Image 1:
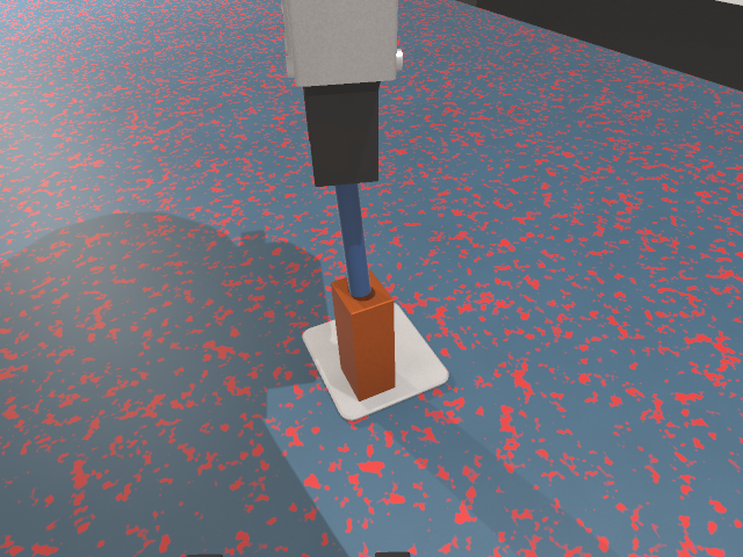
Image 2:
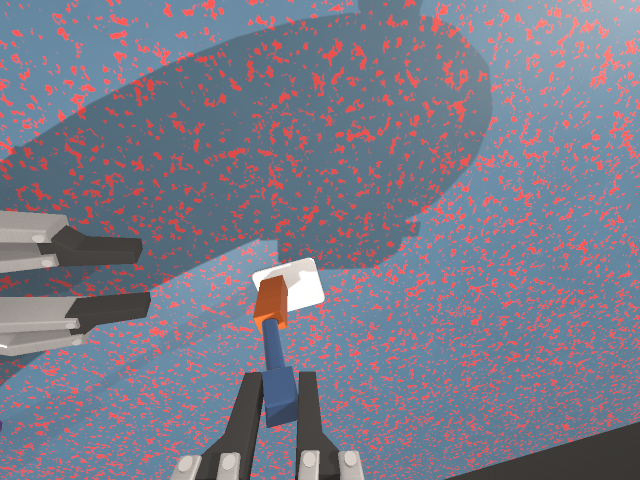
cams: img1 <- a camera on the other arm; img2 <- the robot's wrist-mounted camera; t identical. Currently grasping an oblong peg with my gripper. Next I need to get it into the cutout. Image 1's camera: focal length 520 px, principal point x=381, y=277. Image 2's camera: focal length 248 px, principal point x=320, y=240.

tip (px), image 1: x=359, y=288
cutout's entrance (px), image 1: x=361, y=290
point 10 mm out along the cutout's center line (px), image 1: x=359, y=268
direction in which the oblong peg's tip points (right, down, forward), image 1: [0.09, 0.86, 0.50]
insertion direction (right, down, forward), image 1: [0.03, 0.77, 0.63]
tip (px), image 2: x=269, y=323
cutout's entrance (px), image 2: x=270, y=323
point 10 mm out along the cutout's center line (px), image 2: x=269, y=333
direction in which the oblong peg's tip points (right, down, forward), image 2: [-0.28, -0.35, 0.90]
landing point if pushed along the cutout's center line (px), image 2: x=269, y=322
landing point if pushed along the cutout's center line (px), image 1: x=359, y=291
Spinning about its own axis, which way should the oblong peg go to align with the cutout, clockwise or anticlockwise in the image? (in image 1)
It should go anticlockwise.
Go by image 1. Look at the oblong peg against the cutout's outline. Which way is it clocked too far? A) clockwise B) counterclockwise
A
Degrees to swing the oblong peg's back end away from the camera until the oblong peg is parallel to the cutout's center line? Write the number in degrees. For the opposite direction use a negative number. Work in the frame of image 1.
-9
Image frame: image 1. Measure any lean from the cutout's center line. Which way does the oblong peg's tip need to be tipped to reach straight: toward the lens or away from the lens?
Away from the lens, by 9°.
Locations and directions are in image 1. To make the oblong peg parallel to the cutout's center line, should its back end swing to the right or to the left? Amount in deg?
3° right
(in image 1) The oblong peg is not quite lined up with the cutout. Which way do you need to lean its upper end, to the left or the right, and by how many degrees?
To the right, 3°
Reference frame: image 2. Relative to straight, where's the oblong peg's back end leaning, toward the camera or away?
It's leaning toward the camera.
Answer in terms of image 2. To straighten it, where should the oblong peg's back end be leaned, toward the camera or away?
It should be leaned away from the camera.
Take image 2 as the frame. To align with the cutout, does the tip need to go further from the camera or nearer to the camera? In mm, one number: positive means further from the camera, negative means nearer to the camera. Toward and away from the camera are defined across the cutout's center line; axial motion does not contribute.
1
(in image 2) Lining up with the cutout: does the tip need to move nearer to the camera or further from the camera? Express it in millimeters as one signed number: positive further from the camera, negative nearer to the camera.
1
